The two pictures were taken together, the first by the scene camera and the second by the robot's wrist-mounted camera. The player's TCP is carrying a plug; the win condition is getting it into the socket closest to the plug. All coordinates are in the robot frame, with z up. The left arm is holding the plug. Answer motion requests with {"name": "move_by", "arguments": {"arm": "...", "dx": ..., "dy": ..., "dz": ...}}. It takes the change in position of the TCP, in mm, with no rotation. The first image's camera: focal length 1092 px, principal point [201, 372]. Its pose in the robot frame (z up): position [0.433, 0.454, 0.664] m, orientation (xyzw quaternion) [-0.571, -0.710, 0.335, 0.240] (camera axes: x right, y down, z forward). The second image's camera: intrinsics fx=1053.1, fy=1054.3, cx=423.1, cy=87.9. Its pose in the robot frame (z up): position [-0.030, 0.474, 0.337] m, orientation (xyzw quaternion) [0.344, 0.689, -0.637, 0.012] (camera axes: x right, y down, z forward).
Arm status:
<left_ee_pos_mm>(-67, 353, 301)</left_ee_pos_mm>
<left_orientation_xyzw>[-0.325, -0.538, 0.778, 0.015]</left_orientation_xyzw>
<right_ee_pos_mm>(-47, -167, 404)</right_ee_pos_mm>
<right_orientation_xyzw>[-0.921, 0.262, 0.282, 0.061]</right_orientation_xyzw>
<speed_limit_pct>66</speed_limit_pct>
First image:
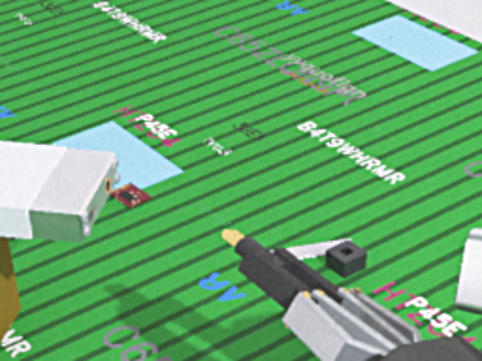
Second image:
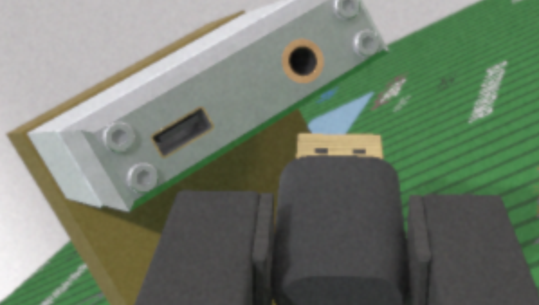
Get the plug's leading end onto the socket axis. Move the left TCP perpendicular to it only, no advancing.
{"name": "move_by", "arguments": {"arm": "left", "dx": 0, "dy": 0, "dz": 4}}
